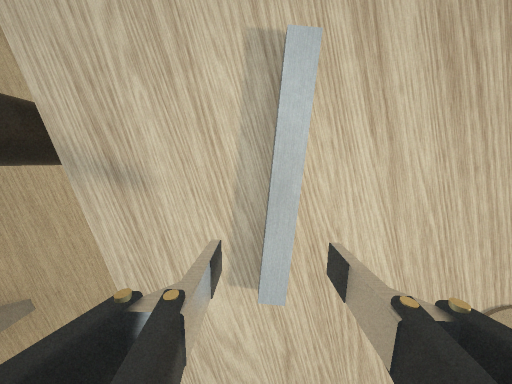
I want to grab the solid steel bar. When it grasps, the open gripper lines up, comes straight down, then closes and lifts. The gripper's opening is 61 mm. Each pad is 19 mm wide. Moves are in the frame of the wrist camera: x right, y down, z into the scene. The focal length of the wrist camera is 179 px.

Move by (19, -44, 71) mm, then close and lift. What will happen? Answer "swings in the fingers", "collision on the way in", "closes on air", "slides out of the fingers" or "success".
success

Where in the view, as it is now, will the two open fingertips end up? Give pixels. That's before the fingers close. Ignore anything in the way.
(254, 185) and (317, 186)

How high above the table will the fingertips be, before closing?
9 mm
